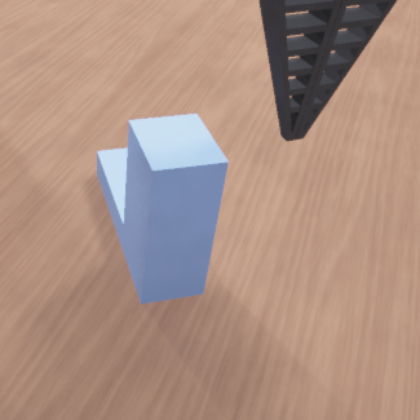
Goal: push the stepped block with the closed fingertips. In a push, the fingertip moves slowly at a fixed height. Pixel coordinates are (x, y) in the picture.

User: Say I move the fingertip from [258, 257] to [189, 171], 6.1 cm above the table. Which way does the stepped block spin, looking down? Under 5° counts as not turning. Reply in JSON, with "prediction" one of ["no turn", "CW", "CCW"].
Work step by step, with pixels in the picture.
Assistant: In the picture, it goes mostly up.
The center of mass is at [157, 205]. Projected to the push's height, it's at [164, 141].
The push's line passes through the center of mass.
Pushing up, through the center of mass, slides it with almost no turn.
Answer: {"prediction": "no turn"}
